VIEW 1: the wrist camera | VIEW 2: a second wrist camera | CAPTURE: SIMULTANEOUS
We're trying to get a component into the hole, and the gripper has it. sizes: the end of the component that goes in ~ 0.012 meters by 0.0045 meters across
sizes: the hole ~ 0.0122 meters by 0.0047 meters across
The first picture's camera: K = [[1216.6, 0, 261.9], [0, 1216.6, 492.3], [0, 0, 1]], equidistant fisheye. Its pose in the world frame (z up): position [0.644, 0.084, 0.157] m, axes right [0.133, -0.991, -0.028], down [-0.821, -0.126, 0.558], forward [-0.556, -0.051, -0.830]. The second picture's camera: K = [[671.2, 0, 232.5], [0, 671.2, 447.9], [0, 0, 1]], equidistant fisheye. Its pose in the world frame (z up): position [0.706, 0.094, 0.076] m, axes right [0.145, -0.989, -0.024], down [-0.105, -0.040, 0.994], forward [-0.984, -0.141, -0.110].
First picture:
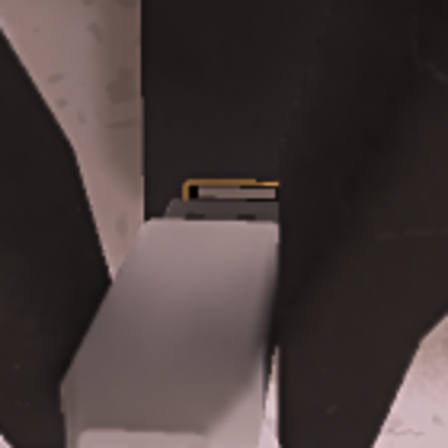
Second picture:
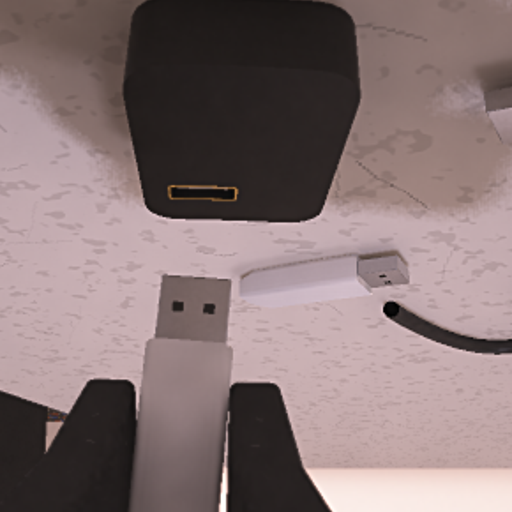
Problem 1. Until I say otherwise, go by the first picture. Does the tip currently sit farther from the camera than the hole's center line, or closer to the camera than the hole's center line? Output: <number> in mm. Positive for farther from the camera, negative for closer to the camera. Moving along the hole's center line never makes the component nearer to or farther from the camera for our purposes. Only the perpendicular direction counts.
-5.5
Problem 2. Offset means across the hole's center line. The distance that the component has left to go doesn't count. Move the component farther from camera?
Yes
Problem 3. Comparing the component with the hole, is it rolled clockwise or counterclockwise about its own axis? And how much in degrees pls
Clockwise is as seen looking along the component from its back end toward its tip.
Counterclockwise, 1 deg
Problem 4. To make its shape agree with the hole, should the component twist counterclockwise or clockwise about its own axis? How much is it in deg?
Clockwise, 1 deg
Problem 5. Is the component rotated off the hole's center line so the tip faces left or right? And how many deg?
Right, 4 deg
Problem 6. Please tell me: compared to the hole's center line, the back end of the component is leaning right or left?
Left
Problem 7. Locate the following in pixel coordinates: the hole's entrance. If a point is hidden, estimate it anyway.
(236, 201)
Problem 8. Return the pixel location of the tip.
(227, 219)
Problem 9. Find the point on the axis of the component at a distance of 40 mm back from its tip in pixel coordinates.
(169, 393)
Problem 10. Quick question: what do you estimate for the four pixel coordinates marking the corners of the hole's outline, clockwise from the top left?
(187, 183), (286, 185), (285, 220), (187, 218)
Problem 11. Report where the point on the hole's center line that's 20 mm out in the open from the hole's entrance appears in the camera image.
(227, 264)
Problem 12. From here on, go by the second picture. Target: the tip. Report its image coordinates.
(197, 281)
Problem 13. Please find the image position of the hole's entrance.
(202, 192)
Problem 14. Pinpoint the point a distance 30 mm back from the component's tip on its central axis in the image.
(180, 452)
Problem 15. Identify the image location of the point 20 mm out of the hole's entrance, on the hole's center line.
(198, 289)
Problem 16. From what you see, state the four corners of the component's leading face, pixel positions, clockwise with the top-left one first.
(161, 274), (232, 279), (231, 288), (164, 283)
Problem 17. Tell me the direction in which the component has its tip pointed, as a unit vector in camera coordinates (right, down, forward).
[0.08, -0.99, 0.13]
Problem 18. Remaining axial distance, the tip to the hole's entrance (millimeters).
20.4 mm
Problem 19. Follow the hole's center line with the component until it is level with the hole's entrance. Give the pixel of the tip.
(201, 179)
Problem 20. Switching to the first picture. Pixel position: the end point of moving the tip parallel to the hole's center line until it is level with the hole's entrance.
(236, 160)
